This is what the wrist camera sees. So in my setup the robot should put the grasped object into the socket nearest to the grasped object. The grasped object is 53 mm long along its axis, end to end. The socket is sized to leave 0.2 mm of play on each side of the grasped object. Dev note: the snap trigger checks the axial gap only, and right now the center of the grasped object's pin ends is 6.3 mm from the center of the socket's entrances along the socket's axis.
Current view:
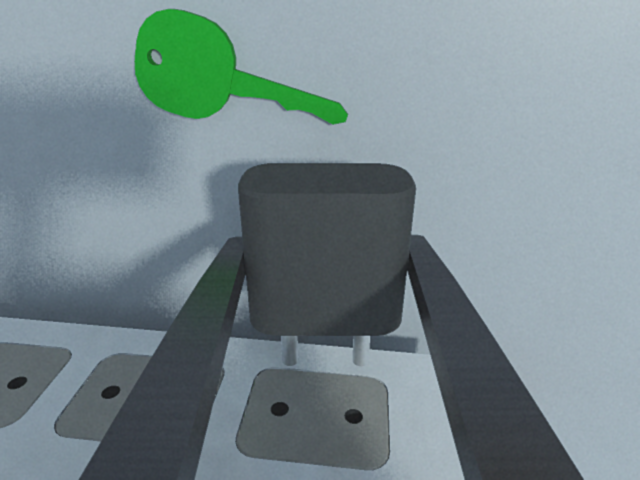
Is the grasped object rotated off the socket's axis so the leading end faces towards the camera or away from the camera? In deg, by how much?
Away, 1.4°
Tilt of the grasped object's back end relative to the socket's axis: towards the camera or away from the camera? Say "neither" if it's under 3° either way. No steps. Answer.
neither
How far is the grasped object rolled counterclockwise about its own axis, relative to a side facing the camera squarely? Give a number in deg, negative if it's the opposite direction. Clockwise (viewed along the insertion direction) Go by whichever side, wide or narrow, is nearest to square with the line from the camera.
0.6
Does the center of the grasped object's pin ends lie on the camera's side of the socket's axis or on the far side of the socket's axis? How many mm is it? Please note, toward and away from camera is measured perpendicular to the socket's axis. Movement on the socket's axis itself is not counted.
Far side, 11.8 mm
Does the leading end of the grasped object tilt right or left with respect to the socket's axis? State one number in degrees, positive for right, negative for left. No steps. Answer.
1.2
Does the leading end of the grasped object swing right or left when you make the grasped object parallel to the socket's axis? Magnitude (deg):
Left, 1.2°
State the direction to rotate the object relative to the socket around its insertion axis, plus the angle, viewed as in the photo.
clockwise, 5.7°
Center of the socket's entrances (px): [316, 412]
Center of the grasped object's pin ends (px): [325, 361]
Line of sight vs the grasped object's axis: 46.0°
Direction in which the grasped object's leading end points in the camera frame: [0.00, 0.87, 0.49]
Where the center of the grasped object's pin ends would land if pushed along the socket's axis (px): [324, 379]
